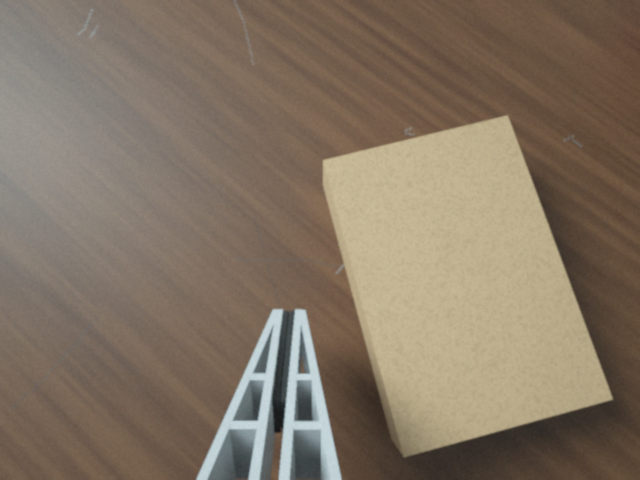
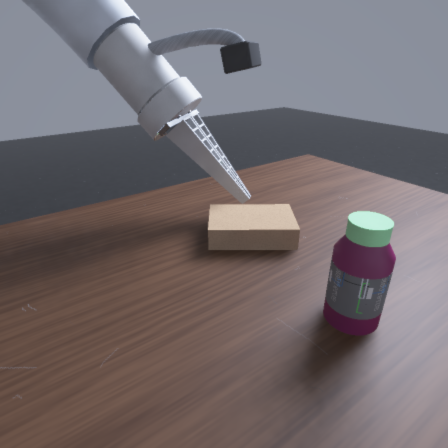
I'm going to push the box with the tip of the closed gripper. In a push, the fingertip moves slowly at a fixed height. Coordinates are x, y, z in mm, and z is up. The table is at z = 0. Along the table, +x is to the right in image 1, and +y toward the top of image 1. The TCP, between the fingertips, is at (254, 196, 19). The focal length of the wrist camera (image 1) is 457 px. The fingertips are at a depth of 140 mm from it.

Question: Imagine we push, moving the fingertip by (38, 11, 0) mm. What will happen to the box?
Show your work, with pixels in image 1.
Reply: The push goes from (289, 324) to (412, 289).
In image 1, it goes mostly right.
The center of mass is at (449, 278). Projected to the push's height, it's at (455, 274).
The push's line passes through the center of mass.
Pushing right, through the center of mass, slides it with almost no turn.
Answer: It slides along with almost no turn.
